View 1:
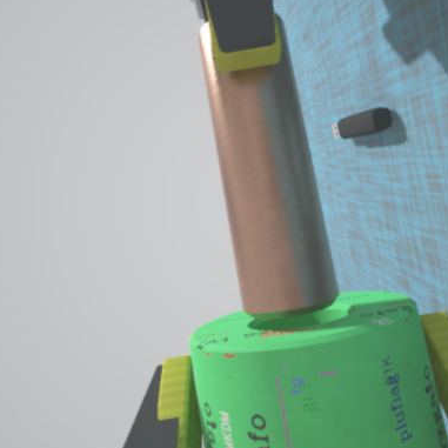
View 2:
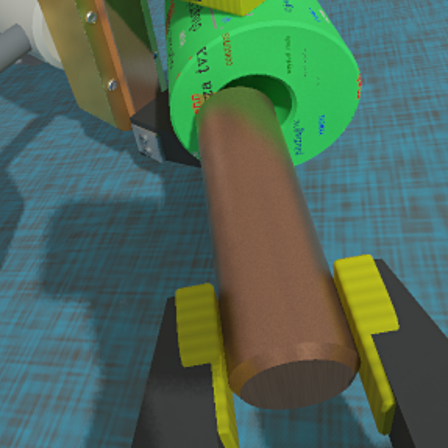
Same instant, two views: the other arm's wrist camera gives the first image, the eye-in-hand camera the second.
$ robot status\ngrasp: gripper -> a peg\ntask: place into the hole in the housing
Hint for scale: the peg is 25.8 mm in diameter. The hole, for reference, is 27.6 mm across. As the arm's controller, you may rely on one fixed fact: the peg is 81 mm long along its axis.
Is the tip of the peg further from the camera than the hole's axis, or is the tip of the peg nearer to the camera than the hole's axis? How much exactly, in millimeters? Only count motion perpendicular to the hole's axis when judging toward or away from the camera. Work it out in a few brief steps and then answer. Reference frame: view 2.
View 2: tip at [234, 115], hole at [252, 111]
View 1: tip at [292, 309], hole at [300, 315]
Let g be the gap along the axis, d the offset away from view 2's camera, and s the offset to the right in view 2
s ≈ -5.9 mm
In view 2 it looks -0.3 mm out along the axis: 0.65 g + 0.76 d + 0.02 s = -0.3
In view 1 it looks 1.9 mm out along the axis: 0.98 g + 0.03 d + 0.18 s = 1.9
Solving: g = 3.1 mm, d = -2.9 mm
Answer: 2.9 mm nearer
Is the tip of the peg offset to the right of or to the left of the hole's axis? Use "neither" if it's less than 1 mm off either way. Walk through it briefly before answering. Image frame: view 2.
Tip at [234, 115], hole at [252, 111]
Gap along the axis ≈ 3.1 mm
Pushed straight in, it lands at [233, 109]
Its miss has a component of 17.8 px to the left
Scale that way ≈ 3.02 px/mm
Offset = 17.8 / 3.02 = 5.9 mm
Answer: left
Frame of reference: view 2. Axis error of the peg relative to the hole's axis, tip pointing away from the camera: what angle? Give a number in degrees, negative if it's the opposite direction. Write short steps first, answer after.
If it were straight, the peg would be seen about 40° from end-on
It's seen about 40° from end-on
Its rear end leans 40 - 40 = 0°
Answer: 0
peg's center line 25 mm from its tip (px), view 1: [275, 216]
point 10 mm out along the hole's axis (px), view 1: [294, 279]
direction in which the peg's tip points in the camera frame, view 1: [0.17, 0.97, -0.15]
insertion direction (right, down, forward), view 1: [0.17, 0.97, -0.15]
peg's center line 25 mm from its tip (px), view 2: [247, 170]
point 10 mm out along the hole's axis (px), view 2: [257, 131]
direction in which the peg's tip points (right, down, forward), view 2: [-0.09, -0.61, 0.79]
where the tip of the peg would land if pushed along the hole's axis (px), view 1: [294, 321]
